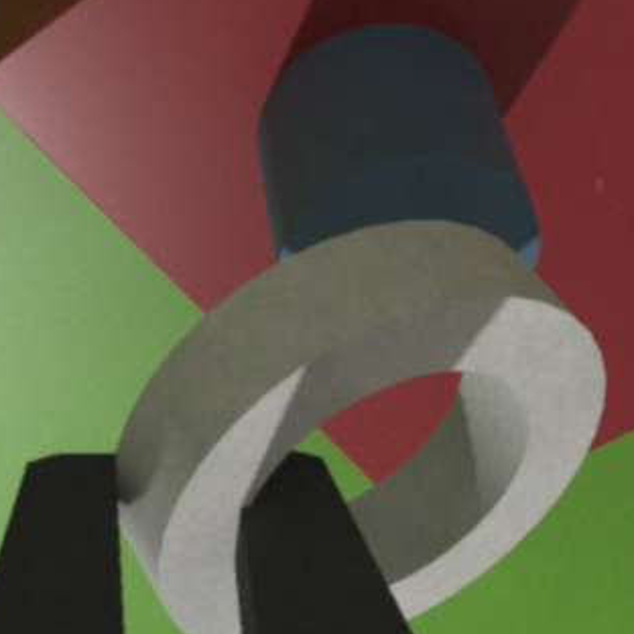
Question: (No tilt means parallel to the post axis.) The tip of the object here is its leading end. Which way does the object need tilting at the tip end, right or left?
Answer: Right
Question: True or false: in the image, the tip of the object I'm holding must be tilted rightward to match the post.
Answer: True
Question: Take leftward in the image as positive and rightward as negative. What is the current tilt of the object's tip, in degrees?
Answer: 19°
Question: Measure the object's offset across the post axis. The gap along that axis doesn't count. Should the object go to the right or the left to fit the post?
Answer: It should go to the right.
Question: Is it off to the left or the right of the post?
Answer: left
